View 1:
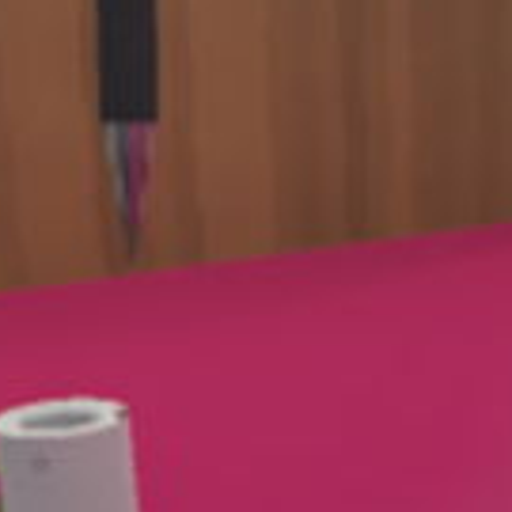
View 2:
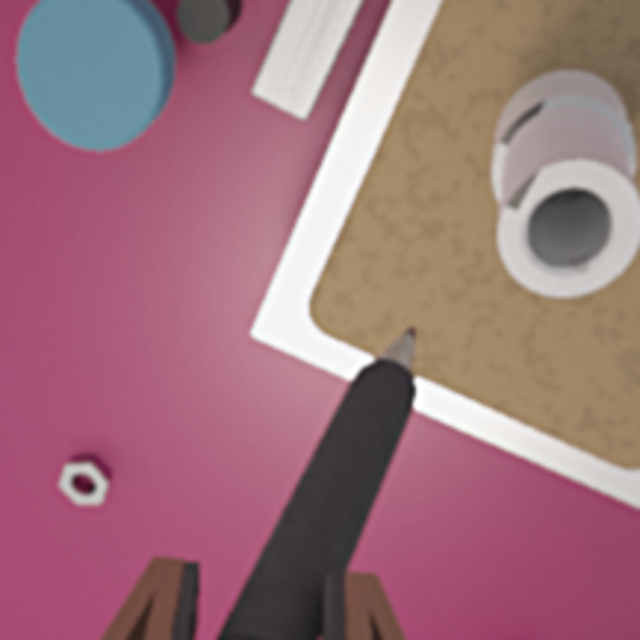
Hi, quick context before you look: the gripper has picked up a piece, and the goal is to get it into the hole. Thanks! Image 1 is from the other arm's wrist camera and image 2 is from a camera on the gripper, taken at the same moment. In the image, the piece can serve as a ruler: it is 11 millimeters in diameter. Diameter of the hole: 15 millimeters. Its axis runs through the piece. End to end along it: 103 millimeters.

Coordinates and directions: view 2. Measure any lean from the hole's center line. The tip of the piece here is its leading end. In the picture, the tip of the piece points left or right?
right
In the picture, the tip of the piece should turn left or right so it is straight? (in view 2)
left
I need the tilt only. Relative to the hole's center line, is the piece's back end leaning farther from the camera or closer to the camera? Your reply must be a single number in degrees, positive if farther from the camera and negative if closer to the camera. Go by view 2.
1
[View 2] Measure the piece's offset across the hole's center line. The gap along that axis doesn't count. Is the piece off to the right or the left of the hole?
It's off to the left.
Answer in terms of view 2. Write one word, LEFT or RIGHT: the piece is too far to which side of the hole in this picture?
LEFT
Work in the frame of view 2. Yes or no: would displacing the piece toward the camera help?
Yes
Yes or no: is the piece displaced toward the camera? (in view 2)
No
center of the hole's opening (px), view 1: (59, 418)
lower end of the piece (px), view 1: (132, 261)
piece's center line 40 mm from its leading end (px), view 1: (127, 20)
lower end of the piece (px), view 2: (412, 329)
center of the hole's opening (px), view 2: (569, 230)
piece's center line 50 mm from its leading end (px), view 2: (344, 475)
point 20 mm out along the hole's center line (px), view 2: (573, 269)
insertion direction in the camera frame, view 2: [0.23, -0.57, 0.79]
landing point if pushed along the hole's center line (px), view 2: (422, 283)
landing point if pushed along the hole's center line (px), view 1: (144, 381)
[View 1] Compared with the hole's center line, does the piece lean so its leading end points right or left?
left
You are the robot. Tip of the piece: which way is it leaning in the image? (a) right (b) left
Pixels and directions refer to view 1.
b
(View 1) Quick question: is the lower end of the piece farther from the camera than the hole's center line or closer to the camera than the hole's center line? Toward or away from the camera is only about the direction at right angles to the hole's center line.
farther
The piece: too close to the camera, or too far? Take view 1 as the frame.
Too far
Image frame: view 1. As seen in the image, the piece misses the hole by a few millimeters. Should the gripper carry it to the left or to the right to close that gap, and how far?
To the left, 16.6 mm
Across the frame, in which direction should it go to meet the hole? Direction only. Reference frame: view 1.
left
